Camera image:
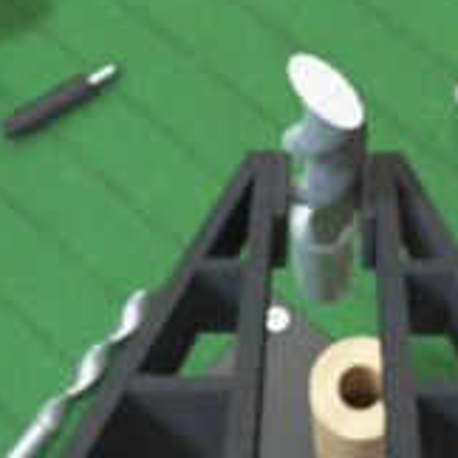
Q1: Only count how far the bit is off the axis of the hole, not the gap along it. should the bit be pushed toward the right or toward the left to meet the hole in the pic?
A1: toward the right
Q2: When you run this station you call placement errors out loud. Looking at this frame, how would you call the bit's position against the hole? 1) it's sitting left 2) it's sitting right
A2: 1
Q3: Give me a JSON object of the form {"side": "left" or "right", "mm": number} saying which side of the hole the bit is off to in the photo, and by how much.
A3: {"side": "left", "mm": 7.0}
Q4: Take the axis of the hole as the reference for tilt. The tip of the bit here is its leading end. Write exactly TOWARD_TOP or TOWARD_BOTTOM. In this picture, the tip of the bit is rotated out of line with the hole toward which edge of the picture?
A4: TOWARD_TOP
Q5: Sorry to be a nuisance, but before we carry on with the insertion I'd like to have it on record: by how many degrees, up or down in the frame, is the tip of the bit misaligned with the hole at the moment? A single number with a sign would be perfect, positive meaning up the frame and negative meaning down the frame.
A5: +7°
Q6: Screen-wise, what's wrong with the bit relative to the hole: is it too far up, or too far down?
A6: It's too far up on the screen.
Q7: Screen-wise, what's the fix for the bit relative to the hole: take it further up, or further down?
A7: Take it further down on the screen.
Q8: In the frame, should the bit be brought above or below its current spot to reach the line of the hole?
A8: Below
